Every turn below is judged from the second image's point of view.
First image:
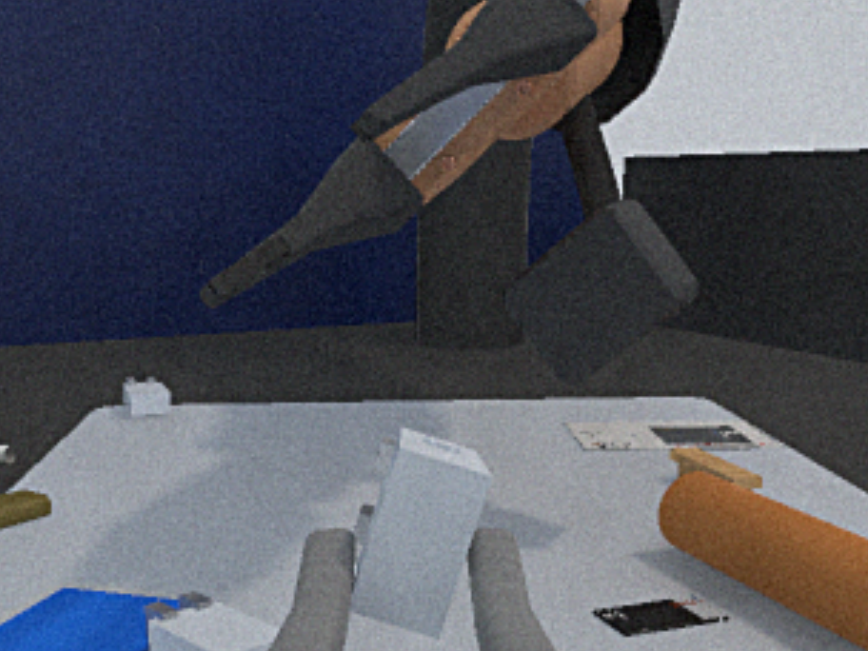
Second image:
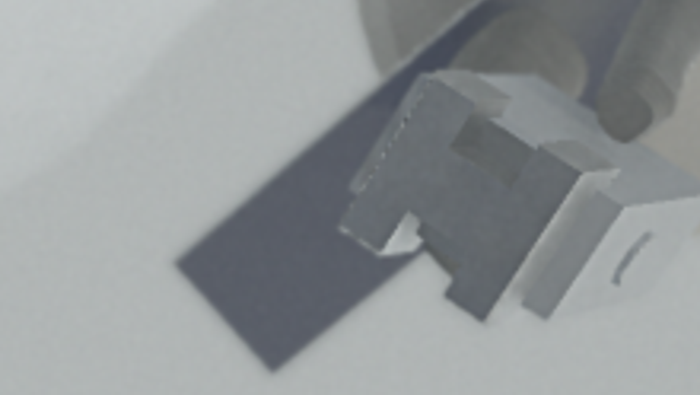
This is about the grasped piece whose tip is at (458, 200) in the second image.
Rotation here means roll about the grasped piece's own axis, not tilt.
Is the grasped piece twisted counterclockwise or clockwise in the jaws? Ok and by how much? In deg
Counterclockwise, 18°

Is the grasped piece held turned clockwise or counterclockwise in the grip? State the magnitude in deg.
Counterclockwise, 18°
